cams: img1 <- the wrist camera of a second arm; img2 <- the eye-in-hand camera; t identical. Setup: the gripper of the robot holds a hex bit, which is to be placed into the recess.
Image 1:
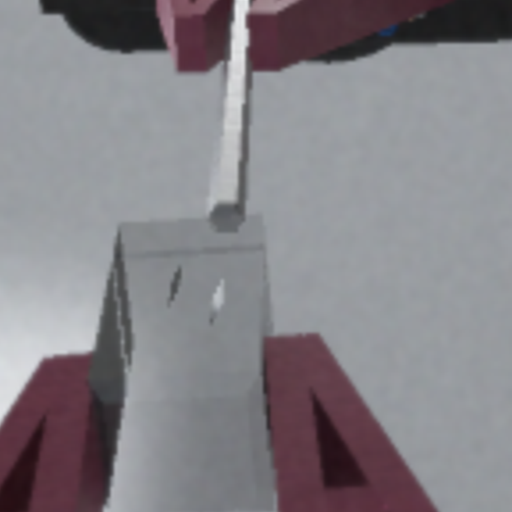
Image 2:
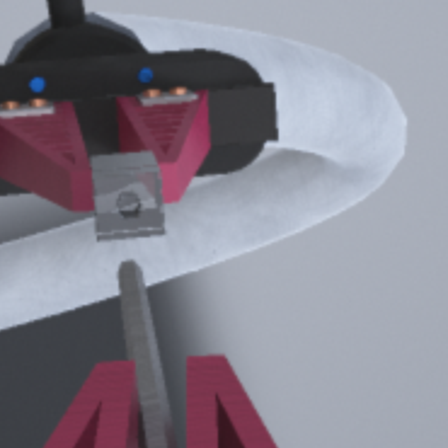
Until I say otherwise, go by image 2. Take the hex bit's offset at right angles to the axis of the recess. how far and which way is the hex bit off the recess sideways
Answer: 1.1 mm left
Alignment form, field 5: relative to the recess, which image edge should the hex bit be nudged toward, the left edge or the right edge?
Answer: Right edge
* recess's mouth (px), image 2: (129, 206)
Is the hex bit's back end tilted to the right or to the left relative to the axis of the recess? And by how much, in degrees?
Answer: 0 degrees
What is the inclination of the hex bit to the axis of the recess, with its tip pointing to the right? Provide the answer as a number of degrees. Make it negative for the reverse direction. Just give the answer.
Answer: 0
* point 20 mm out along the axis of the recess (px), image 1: (206, 182)
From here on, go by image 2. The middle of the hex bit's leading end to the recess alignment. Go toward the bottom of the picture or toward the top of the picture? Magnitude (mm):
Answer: up, 6.2 mm
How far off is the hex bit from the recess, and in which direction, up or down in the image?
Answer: 6.2 mm down
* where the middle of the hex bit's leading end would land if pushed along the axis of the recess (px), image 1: (219, 333)
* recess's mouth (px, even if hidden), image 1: (197, 277)
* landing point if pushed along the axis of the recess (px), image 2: (123, 238)
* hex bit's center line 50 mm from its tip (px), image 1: (237, 70)
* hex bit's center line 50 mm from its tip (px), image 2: (150, 400)
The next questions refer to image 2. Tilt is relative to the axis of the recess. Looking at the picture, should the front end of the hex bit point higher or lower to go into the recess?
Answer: lower
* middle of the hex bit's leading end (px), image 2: (129, 270)
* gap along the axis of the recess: 23.1 mm
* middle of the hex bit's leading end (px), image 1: (225, 219)
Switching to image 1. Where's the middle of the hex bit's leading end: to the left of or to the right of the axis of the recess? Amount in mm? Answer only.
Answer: right, 2.5 mm
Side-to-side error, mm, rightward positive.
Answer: 2.5 mm
